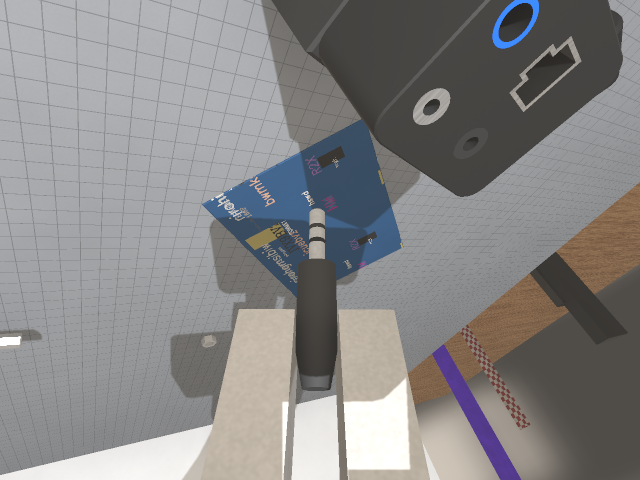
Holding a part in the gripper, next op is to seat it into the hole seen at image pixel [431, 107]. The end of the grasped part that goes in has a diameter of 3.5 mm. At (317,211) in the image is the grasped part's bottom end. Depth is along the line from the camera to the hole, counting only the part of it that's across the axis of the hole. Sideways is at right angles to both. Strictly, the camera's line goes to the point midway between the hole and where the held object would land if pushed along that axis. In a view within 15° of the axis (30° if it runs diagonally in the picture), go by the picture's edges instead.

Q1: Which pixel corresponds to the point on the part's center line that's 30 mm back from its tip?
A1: (316,342)
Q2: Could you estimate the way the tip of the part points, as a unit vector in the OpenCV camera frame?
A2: [0.00, -0.88, 0.48]
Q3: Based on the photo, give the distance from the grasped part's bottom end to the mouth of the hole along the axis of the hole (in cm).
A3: 0.19 cm
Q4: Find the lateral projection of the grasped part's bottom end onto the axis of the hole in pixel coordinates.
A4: (436,112)
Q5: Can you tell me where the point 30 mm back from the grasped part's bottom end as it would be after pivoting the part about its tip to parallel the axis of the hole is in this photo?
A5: (371,325)
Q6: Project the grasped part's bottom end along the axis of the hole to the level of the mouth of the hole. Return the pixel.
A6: (314,205)
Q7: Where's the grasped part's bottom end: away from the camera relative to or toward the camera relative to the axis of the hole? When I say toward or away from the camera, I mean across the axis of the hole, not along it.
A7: away
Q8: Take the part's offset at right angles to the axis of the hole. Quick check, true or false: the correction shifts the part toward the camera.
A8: True
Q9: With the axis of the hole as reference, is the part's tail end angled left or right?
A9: left
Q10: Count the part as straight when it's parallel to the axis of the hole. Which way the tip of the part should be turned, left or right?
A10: It should be turned to the left.
